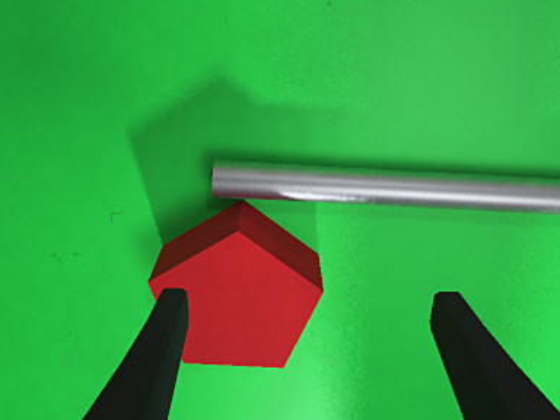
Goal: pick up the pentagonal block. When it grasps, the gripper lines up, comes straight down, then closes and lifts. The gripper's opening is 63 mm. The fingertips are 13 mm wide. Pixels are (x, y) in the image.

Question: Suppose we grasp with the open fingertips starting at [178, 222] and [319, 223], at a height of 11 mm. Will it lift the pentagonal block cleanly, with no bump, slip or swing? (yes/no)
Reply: no
